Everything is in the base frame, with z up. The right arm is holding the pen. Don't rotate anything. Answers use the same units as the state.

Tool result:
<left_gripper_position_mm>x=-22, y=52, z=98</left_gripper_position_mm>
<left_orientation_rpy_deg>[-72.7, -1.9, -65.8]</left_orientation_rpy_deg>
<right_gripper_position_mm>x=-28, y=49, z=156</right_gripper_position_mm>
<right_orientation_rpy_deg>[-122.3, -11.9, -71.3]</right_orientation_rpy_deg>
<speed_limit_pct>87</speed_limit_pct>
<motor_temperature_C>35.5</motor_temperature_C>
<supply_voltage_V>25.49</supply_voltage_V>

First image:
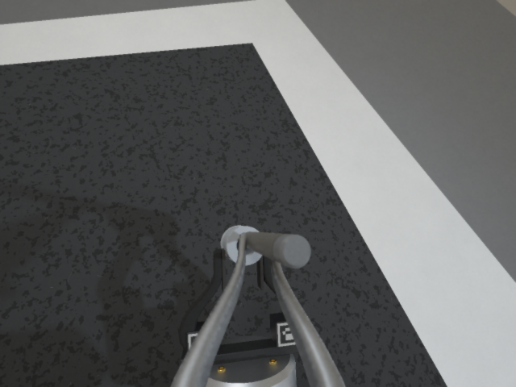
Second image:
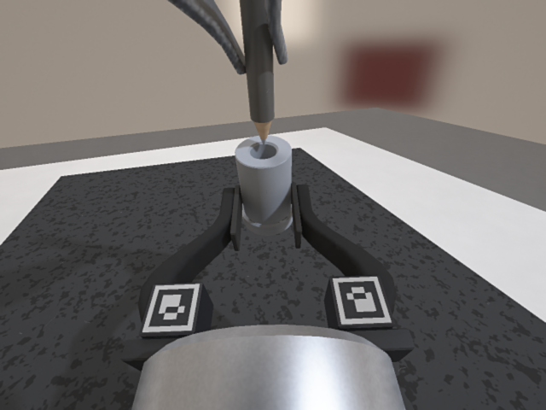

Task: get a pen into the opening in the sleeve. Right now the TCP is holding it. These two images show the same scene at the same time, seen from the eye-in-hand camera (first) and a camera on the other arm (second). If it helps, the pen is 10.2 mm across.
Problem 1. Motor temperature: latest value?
35.5 C
